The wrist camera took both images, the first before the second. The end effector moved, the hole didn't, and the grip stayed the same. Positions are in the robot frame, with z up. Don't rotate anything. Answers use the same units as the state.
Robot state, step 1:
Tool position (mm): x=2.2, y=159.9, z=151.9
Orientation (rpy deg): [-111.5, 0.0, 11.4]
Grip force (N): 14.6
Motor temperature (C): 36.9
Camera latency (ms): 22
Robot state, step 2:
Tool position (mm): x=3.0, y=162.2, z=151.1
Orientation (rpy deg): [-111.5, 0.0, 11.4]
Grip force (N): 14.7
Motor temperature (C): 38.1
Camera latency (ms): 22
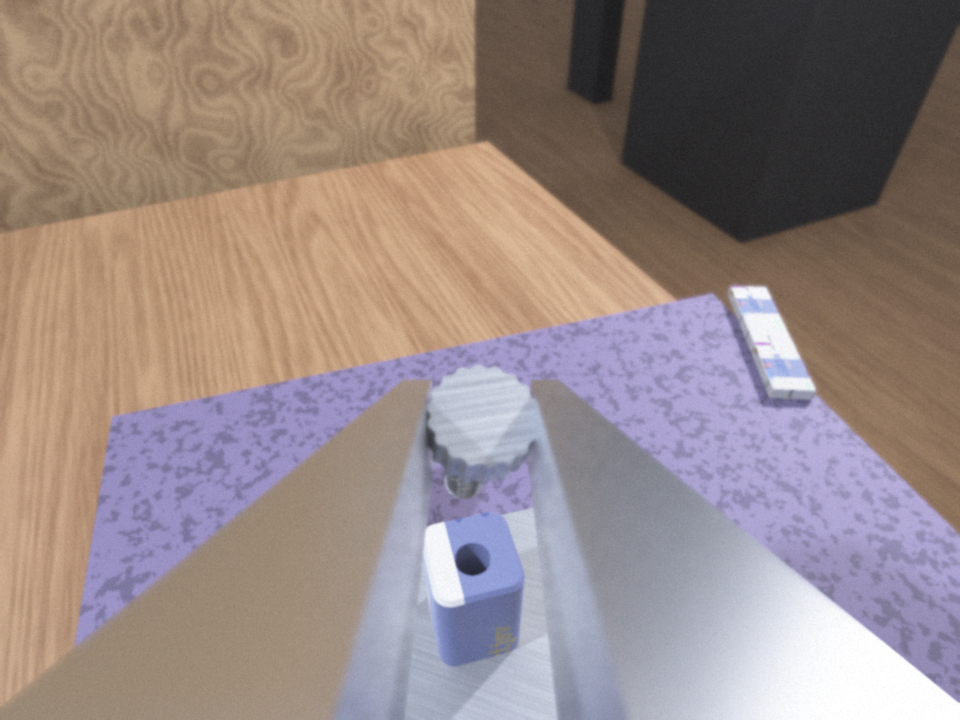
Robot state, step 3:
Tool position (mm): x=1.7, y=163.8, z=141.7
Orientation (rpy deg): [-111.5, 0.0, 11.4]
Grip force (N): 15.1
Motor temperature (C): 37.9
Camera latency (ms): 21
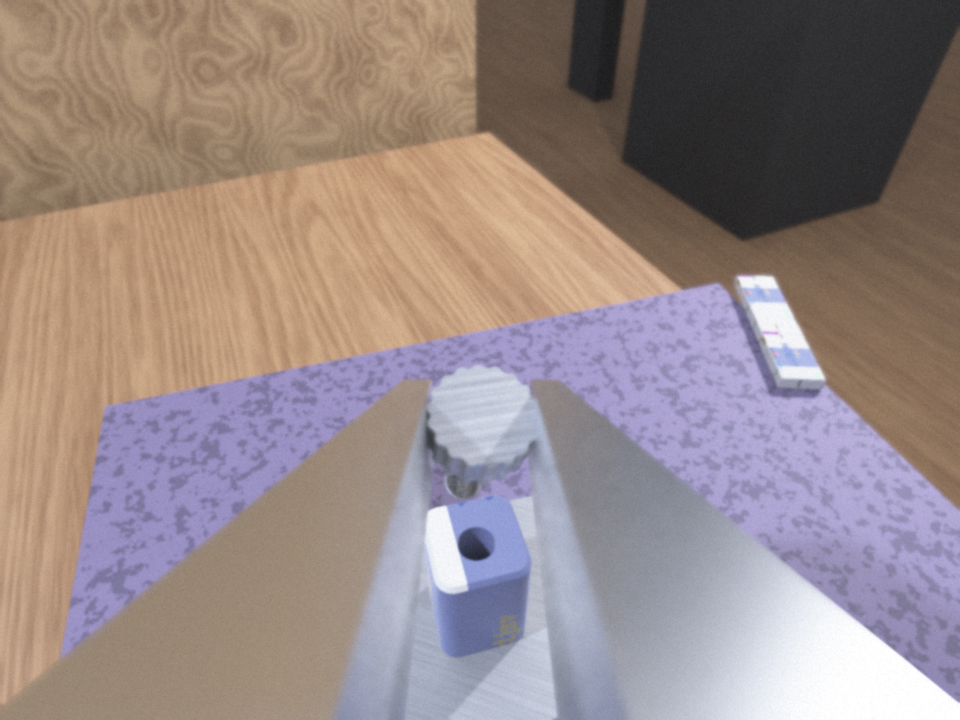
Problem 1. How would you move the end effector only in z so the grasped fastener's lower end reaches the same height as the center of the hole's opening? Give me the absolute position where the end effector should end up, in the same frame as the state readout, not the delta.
x=1.7, y=163.8, z=122.6
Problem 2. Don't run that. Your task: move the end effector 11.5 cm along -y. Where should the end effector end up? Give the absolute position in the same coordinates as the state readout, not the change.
x=1.7, y=48.8, z=141.7
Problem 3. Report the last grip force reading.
15.1 N
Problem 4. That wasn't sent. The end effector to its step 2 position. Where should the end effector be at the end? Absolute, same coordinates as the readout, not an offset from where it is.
x=3.0, y=162.2, z=151.1
